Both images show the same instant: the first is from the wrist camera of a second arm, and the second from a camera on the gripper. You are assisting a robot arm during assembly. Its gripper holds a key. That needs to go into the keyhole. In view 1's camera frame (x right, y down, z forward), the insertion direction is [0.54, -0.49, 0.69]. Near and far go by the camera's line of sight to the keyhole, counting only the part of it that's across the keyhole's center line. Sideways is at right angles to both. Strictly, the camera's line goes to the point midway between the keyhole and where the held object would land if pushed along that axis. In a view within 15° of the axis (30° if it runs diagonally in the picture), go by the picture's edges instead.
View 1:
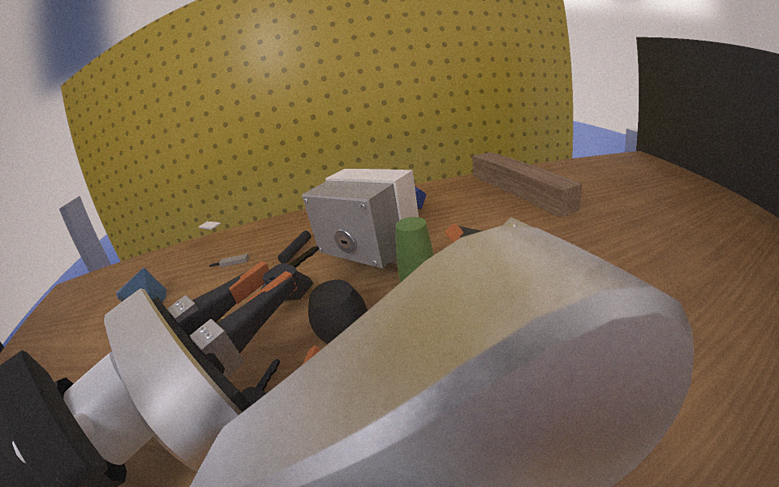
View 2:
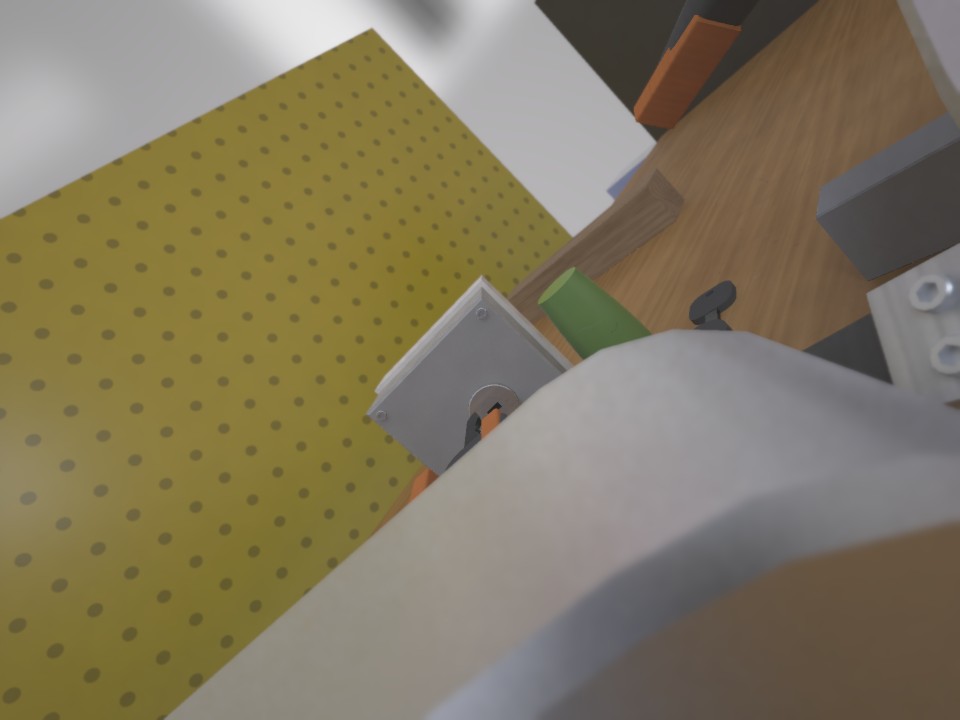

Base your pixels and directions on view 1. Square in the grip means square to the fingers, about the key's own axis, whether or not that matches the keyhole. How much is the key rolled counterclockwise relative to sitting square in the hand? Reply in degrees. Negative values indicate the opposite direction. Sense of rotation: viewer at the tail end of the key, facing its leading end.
0
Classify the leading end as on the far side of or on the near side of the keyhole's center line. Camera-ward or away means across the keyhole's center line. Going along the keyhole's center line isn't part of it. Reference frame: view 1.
Near side
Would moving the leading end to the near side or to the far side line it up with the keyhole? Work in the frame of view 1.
Far side
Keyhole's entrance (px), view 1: (344,242)
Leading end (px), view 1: (317,247)
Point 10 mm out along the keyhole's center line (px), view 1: (336,248)
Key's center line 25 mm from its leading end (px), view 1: (294,264)
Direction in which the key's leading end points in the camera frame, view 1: [0.54, -0.48, 0.69]
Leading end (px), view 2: (475,415)
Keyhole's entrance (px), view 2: (494,409)
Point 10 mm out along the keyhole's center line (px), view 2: (494,417)
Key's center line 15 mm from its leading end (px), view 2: (474,430)
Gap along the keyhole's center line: 28.0 mm
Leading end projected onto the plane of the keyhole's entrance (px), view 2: (476,392)
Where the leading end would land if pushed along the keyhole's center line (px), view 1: (341,230)
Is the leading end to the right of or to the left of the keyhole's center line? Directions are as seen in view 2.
Left
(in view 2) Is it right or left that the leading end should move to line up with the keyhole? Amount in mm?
7.9 mm right
